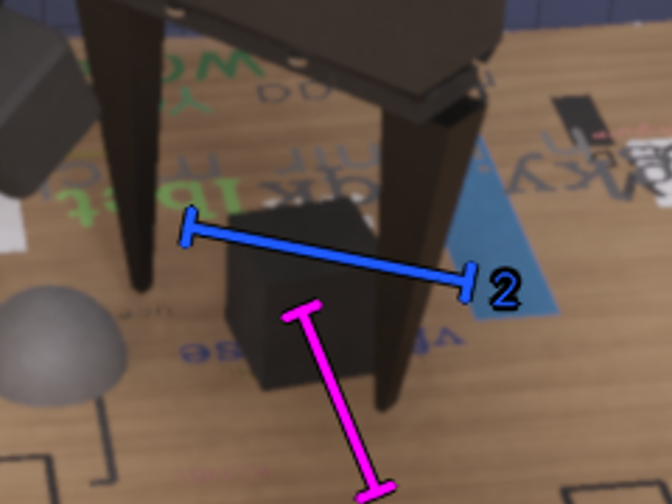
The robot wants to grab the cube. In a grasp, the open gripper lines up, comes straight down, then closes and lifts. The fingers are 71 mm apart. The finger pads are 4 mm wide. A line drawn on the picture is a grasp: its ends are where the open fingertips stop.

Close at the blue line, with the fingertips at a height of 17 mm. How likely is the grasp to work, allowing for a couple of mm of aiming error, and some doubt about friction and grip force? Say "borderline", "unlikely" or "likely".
unlikely
